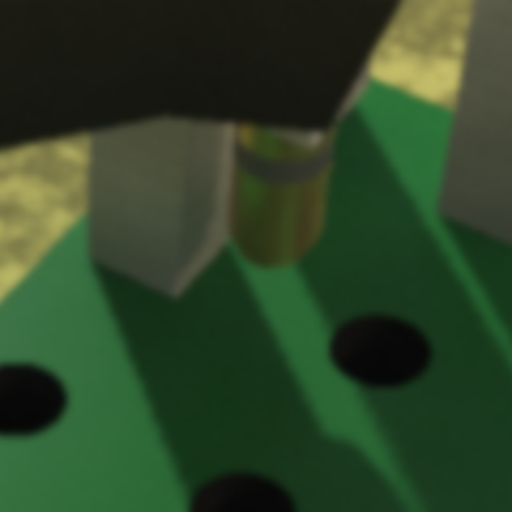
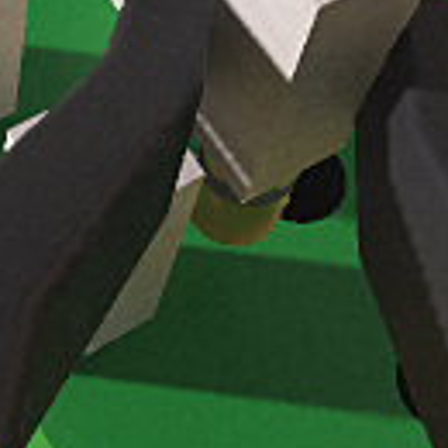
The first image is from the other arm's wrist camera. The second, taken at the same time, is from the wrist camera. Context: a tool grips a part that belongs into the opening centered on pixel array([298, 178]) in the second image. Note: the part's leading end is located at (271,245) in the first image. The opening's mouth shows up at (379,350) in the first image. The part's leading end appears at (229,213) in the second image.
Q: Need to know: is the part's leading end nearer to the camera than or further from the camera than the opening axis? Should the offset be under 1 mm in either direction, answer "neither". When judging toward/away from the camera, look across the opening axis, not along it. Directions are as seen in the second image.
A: Nearer

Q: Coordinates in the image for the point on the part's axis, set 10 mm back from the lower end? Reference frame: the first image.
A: (279,175)

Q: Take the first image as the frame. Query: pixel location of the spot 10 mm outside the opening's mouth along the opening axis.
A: (391,285)

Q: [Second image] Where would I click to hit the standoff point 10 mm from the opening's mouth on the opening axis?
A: (314,140)

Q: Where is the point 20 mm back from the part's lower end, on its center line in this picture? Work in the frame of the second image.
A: (259,130)

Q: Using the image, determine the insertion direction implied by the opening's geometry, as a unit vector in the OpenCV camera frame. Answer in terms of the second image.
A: [-0.24, 0.49, 0.84]

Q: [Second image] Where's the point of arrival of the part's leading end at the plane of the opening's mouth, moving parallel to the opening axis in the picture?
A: (214,252)

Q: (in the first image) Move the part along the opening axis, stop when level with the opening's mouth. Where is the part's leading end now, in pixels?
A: (262,317)
